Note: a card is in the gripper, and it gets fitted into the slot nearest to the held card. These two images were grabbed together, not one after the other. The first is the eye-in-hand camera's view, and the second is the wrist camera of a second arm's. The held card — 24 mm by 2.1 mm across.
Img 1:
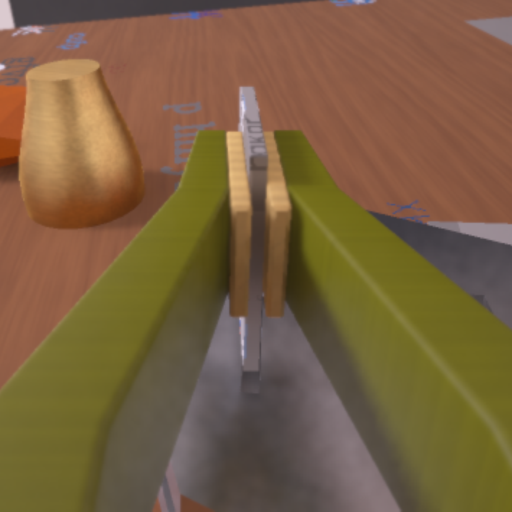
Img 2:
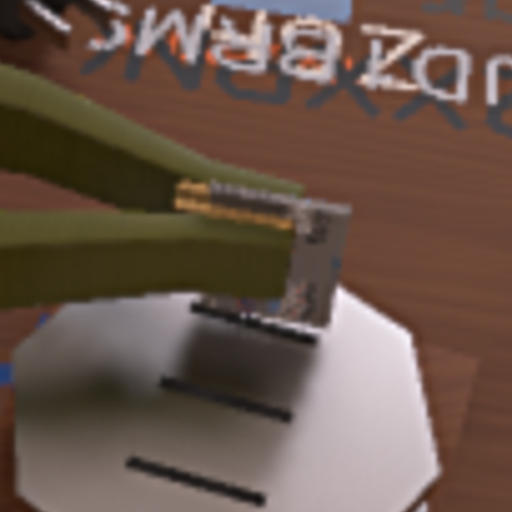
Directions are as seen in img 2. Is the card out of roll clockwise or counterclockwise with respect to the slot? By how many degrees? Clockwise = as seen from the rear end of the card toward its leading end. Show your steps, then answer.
Across its leading end, its midline runs from (199, 301) to (329, 326)
Matched to the slot, that would run from (200, 296) to (328, 331)
So it's rolled about 6° counterclockwise
So: Counterclockwise, 6°

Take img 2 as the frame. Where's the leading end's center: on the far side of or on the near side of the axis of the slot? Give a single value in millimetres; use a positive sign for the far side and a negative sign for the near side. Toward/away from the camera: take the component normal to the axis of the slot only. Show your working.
Img 2: leading end at (264, 314), slot at (253, 323)
Img 1: leading end at (245, 313), slot at (253, 330)
Let g be the gap along the axis, d the offset away from img 2's camera, and s the offset to the right in img 2
s ≈ 1.6 mm
In img 2 it looks 2.0 mm out along the axis: 0.61 g + 0.79 d = 2.0
In img 1 it looks 2.4 mm out along the axis: 0.76 g - 0.1 d + 0.64 s = 2.4
Solving: g = 1.9 mm, d = 1.0 mm
So: 1.0

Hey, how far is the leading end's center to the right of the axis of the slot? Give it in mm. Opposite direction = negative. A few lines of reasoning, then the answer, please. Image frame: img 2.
Leading end at (264, 314), slot at (253, 323)
Gap along the axis ≈ 2.0 mm
Pushed straight in, it lands at (263, 320)
Its miss has a component of 8.8 px right
Scale that way ≈ 5.5 px/mm
Offset = 8.8 / 5.5 = 1.6 mm
So: 1.6
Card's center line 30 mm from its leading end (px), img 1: (251, 130)
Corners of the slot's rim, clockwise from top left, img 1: (247, 280), (263, 281), (259, 393), (240, 392)
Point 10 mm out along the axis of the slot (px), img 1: (255, 275)
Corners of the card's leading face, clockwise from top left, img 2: (200, 297), (330, 321), (328, 330), (198, 306)
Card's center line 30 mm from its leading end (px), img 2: (278, 206)
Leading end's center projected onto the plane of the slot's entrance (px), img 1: (245, 323)
